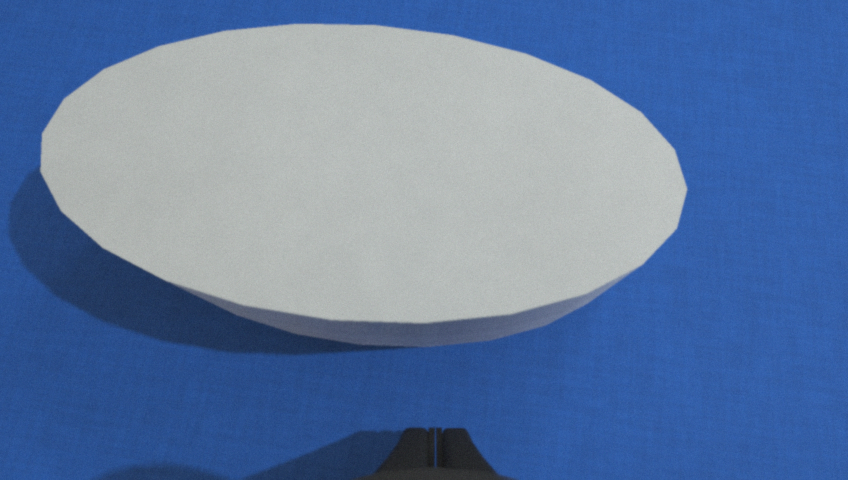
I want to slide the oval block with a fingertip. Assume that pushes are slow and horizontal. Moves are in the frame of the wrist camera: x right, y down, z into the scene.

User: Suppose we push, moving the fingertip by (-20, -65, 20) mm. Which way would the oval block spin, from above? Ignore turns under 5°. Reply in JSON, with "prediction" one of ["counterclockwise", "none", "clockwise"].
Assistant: {"prediction": "none"}

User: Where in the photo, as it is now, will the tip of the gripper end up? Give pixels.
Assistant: (361, 179)
